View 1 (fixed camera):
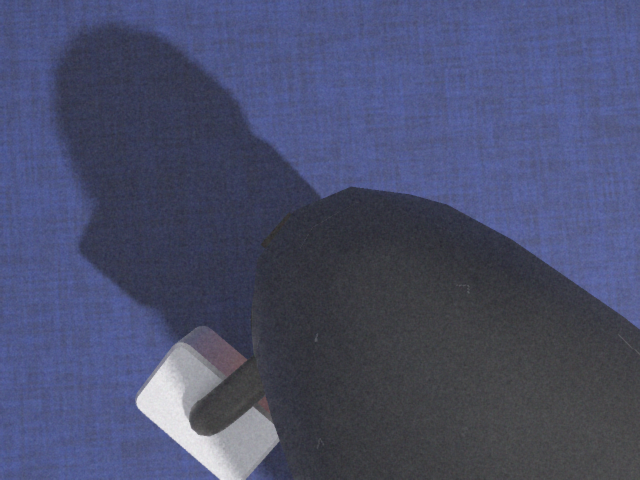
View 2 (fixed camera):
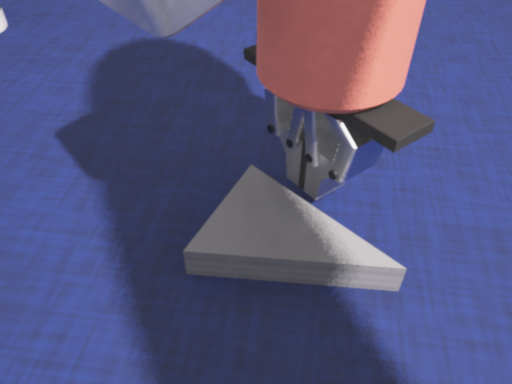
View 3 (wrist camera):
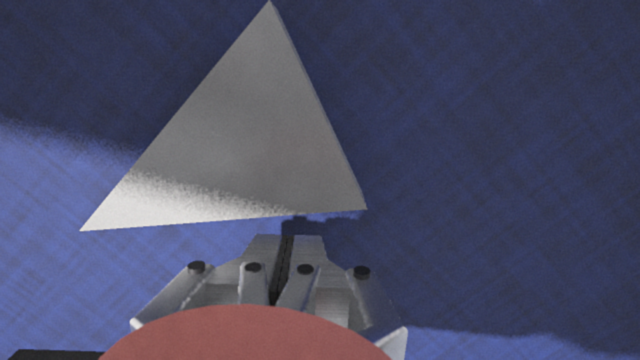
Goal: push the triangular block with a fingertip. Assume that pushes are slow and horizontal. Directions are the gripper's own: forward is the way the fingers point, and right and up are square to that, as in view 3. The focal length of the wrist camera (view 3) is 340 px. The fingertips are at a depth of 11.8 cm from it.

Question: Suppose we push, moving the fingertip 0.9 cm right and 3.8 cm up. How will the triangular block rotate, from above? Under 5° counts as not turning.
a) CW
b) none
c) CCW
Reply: c

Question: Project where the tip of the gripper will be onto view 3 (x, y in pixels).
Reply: (317, 154)

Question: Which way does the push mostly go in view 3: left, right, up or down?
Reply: up

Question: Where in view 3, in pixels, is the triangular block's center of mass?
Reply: (241, 150)

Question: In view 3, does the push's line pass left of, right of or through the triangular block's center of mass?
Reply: Right of it
